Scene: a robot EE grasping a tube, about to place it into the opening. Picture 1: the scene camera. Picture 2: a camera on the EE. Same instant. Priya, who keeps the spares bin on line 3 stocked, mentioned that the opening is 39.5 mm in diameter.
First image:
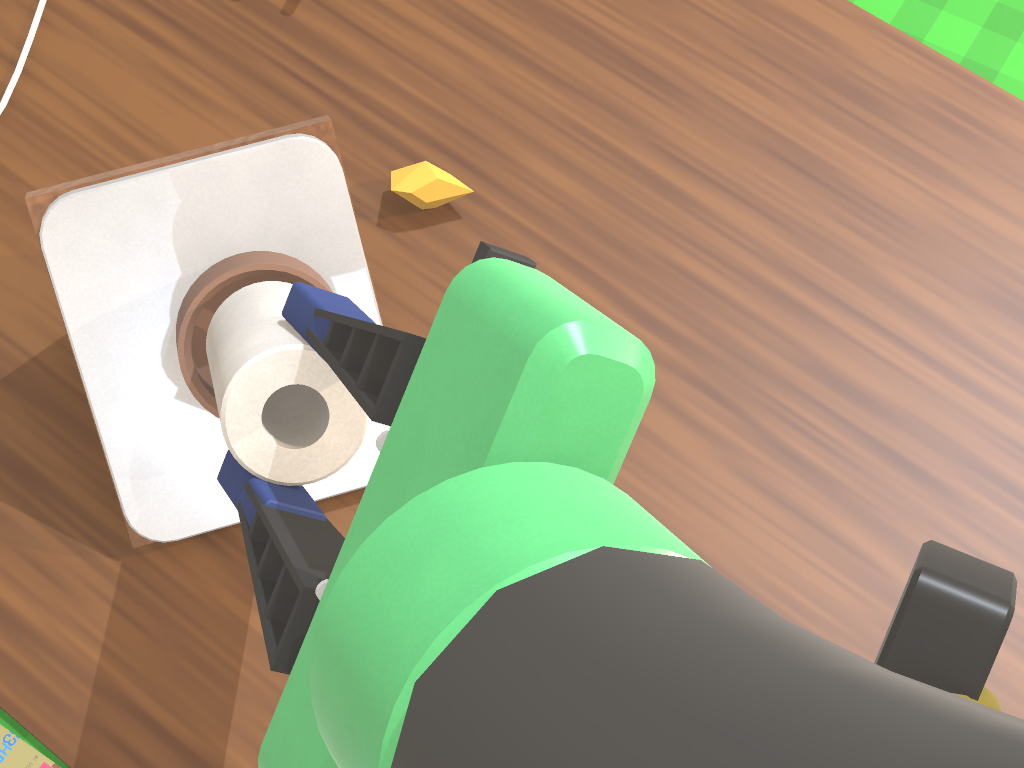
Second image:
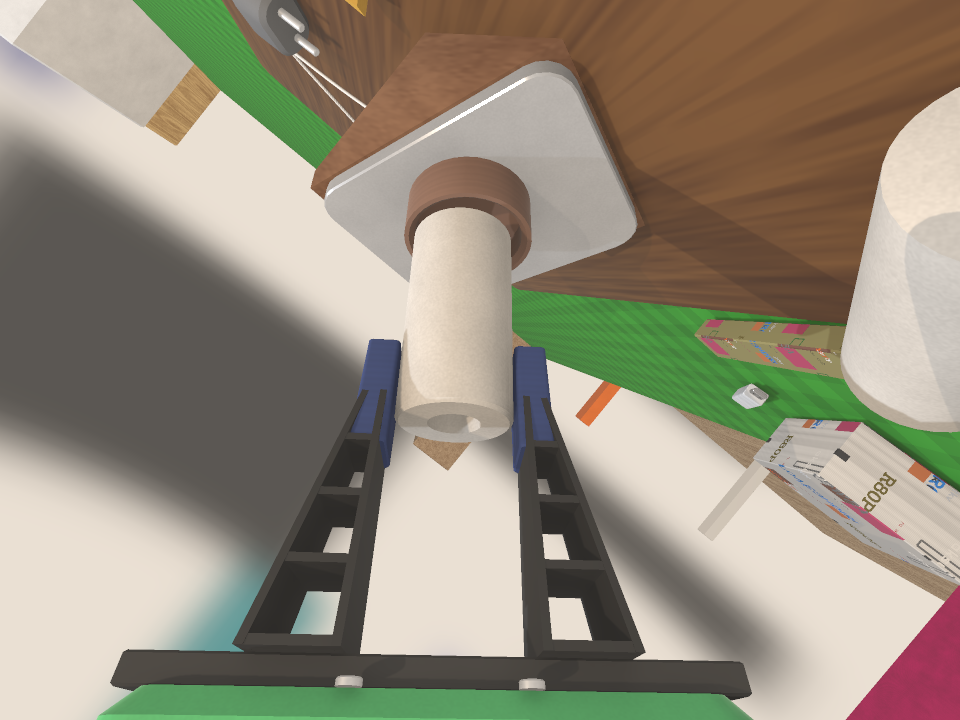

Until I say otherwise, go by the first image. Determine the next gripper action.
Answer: Move the tube 1.7 mm left. Then slide it straight in.
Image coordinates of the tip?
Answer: (271, 344)
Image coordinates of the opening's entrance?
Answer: (264, 347)
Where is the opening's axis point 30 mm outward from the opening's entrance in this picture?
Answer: (274, 376)
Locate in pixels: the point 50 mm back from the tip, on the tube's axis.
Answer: (288, 394)
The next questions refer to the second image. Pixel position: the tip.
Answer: (462, 243)
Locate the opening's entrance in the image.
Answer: (468, 242)
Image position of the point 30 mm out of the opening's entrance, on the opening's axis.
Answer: (465, 310)
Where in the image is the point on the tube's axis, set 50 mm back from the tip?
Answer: (456, 365)
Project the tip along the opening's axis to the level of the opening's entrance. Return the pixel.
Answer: (462, 240)
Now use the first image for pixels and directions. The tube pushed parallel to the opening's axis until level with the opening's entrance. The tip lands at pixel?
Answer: (270, 342)
